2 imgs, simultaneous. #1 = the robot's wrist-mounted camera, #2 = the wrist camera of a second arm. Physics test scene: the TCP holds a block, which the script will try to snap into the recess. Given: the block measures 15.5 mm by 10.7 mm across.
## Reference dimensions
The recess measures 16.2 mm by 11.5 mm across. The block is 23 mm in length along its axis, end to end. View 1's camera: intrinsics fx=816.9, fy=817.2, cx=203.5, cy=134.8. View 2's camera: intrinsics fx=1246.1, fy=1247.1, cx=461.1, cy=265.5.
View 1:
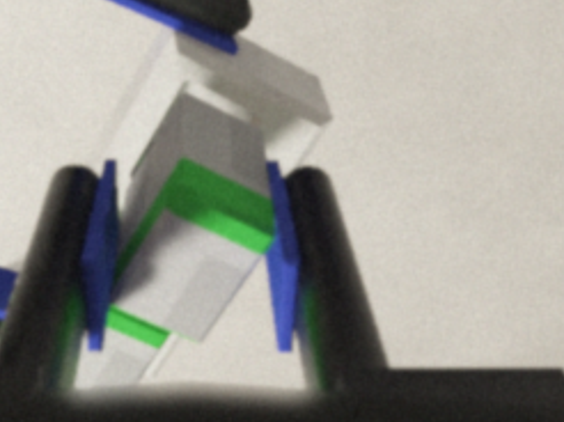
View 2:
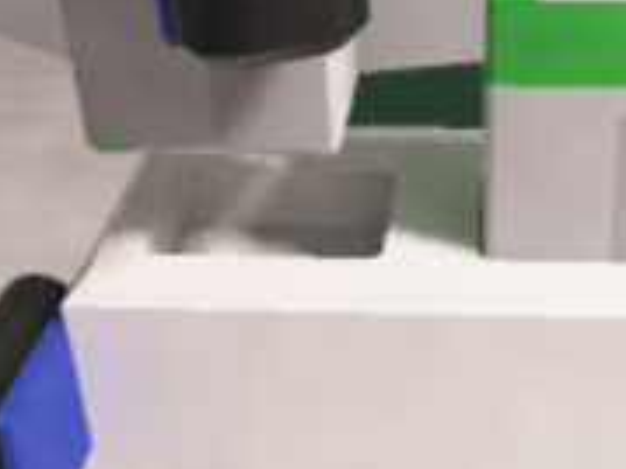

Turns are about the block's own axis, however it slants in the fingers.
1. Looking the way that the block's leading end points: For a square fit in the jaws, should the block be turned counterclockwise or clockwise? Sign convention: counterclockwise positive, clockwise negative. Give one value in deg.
28
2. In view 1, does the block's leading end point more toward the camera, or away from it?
Away
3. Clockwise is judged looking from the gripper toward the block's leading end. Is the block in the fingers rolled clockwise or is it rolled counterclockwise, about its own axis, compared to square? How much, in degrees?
28° clockwise
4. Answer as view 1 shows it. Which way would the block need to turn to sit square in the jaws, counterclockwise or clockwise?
Counterclockwise
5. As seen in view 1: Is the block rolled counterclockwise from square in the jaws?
No
